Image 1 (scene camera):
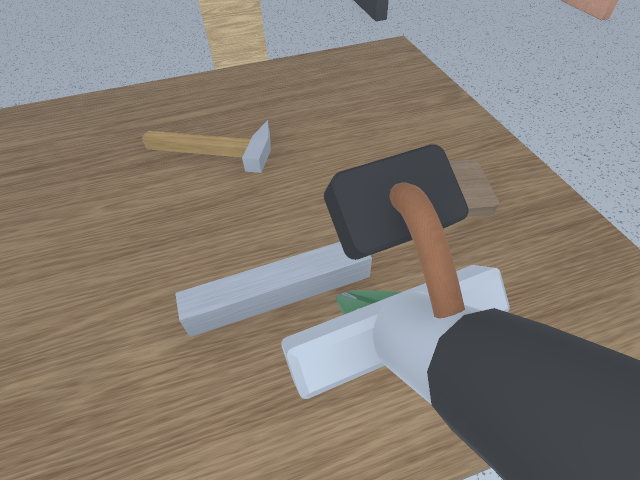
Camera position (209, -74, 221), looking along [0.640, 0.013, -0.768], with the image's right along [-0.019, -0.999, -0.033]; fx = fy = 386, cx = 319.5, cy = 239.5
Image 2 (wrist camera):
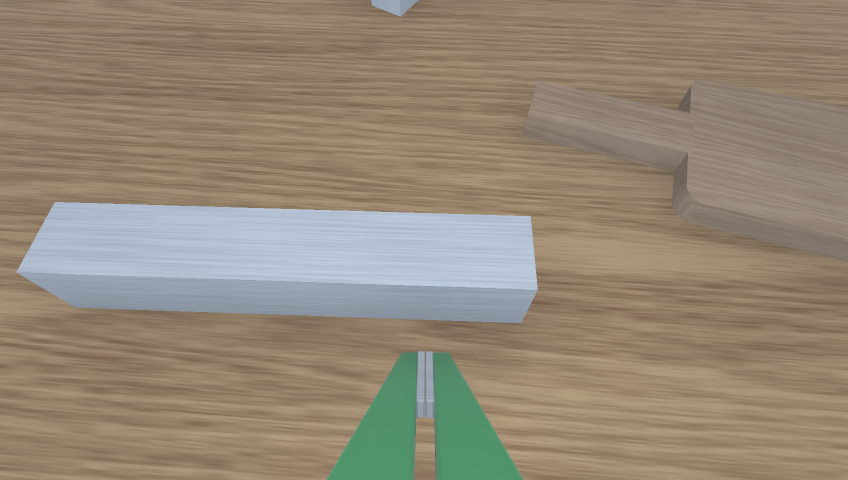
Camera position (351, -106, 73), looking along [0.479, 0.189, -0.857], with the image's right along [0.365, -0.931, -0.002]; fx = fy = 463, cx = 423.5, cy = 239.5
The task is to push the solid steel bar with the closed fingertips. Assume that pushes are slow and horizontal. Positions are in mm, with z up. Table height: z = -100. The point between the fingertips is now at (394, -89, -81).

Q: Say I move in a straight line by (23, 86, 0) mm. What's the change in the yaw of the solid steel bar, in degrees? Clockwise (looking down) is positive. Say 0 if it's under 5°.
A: 0

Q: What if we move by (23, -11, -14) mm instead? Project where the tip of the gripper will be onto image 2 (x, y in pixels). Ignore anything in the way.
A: (474, 325)

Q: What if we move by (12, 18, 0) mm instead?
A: (389, 309)

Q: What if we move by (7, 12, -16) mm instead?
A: (401, 342)

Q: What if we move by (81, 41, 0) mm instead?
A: (405, 153)

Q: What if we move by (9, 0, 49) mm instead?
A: (437, 270)
